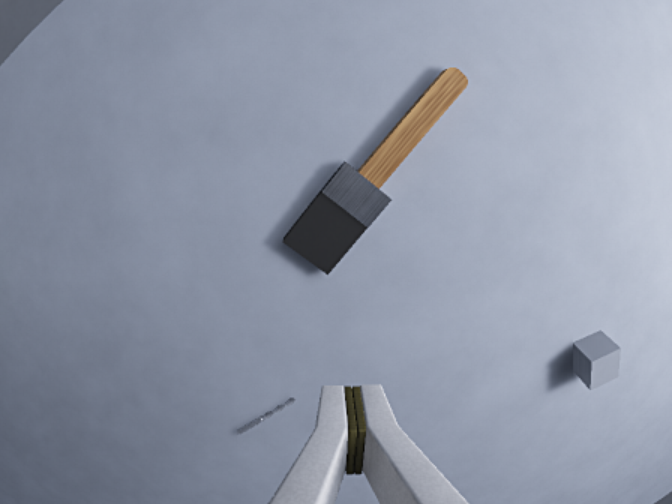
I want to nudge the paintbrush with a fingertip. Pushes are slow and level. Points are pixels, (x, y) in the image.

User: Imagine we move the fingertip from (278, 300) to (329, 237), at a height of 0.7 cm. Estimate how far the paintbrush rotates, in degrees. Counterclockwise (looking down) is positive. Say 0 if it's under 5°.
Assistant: 0
